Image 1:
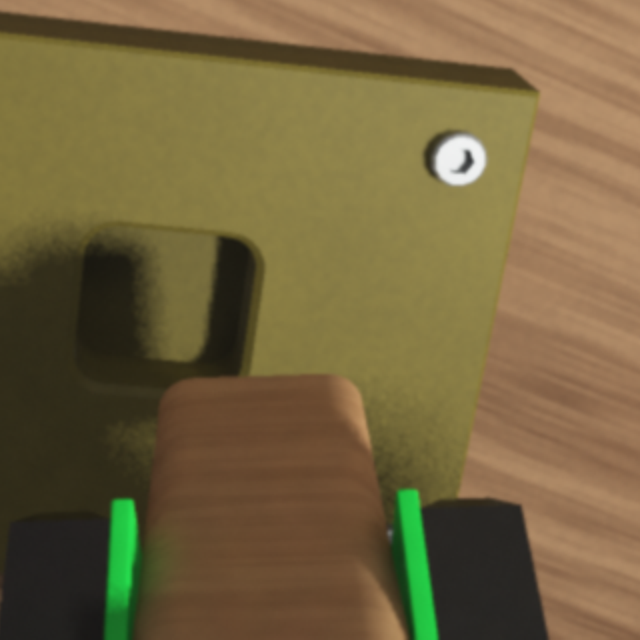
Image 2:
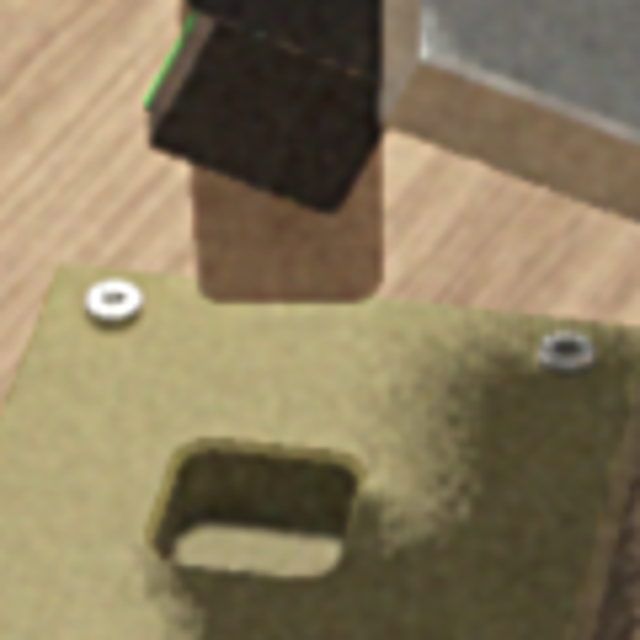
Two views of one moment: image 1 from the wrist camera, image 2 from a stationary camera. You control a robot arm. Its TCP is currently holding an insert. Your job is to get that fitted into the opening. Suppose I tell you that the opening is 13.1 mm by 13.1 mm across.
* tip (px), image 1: (262,467)
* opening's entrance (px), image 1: (164,314)
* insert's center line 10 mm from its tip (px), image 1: (266,558)
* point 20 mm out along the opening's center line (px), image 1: (171,446)
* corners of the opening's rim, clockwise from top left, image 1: (87,226), (260,242), (238,398), (70,384)
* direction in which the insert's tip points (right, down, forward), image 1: [0.01, -0.29, 0.96]
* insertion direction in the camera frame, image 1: [-0.06, -0.30, 0.95]
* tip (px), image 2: (291,243)
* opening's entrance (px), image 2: (256,505)
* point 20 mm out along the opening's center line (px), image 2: (248,276)
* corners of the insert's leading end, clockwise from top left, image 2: (202,183), (385,182), (382,304), (194,305)
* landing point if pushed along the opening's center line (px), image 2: (297,455)
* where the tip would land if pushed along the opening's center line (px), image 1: (240,341)

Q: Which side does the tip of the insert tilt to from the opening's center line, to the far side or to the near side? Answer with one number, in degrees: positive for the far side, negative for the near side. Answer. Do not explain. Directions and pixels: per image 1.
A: 1

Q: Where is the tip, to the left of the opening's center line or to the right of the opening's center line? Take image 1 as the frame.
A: right

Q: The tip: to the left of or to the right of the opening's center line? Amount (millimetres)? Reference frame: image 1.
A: 5.6 mm right

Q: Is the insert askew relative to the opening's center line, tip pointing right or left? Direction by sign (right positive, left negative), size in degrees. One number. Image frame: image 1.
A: 4

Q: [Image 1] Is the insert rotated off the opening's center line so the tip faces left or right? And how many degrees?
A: 4 degrees right

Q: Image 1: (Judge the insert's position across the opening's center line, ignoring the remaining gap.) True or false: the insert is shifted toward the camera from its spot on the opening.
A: False

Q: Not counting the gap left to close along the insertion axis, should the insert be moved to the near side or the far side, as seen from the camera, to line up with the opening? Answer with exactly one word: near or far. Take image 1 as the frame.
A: near

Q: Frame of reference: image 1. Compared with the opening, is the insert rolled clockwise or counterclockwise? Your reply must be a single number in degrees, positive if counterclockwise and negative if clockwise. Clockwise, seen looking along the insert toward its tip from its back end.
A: 10

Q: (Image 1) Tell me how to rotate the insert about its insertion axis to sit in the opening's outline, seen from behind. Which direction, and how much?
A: Clockwise, 10 degrees

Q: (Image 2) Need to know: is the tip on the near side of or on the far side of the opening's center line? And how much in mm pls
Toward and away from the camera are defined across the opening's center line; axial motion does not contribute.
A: 5.6 mm to the far side

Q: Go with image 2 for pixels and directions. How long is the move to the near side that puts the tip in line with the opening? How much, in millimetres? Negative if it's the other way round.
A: 5.6
